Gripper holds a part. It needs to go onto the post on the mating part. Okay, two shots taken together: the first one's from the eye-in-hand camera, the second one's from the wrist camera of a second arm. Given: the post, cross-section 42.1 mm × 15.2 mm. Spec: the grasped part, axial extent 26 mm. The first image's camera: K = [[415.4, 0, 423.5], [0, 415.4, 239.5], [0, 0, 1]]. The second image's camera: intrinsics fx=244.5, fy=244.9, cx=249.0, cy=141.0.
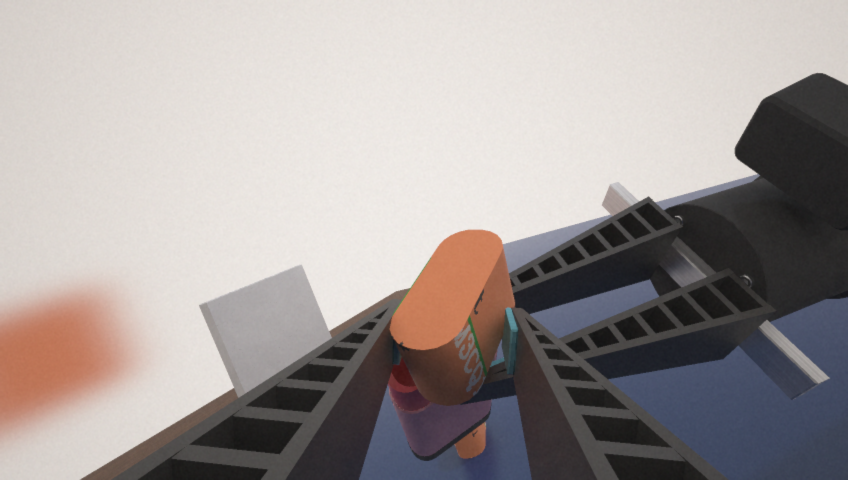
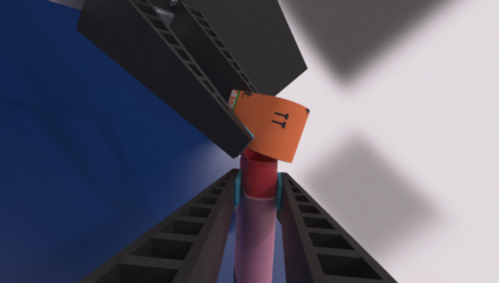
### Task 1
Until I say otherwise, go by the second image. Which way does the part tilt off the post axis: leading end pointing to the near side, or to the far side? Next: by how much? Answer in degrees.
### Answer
6 deg to the near side
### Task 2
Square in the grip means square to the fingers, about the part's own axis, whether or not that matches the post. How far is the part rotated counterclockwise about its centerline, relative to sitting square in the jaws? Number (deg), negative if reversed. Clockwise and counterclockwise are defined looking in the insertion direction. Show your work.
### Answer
Across its leading end, its midline runs from [236, 143] to [265, 151]
Square in the fingers, that would run from [242, 145] to [259, 149]
So it's rolled about 22° clockwise
Answer: -22
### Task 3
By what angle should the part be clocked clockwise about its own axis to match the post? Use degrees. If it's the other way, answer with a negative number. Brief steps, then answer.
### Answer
Across its leading end, its midline runs from [236, 143] to [265, 151]
Matched to the post, that would run from [232, 141] to [270, 153]
So it's rolled about 32° counterclockwise
Answer: 32
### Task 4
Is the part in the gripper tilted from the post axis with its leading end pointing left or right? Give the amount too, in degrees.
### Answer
16 deg left
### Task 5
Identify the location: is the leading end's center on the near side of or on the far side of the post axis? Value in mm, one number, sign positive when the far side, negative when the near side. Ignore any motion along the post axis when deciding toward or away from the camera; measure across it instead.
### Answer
-8.0
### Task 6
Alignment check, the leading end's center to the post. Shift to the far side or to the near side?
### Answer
Far side
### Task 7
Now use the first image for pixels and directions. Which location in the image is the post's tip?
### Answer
[441, 346]
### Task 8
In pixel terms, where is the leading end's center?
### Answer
[468, 338]
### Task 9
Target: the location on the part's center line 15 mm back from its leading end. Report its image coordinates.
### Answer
[457, 306]
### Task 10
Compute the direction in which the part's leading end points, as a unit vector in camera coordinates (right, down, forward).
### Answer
[0.27, 0.77, 0.58]
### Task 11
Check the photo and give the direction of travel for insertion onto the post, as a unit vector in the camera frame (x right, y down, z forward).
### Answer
[0.08, 0.64, 0.76]
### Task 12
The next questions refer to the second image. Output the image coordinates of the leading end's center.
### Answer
[251, 147]
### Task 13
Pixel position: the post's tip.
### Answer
[257, 154]
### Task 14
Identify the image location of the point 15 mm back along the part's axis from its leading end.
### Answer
[261, 119]
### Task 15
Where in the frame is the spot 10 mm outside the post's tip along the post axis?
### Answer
[258, 136]
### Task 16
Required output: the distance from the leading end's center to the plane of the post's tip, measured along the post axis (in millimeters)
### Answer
4.7
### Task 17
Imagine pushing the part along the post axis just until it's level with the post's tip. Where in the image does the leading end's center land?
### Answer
[251, 156]
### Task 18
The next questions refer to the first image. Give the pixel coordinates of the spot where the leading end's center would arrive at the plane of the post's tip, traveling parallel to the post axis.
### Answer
[468, 344]
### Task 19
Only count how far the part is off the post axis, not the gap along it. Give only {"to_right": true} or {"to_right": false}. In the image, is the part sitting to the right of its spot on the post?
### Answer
{"to_right": true}
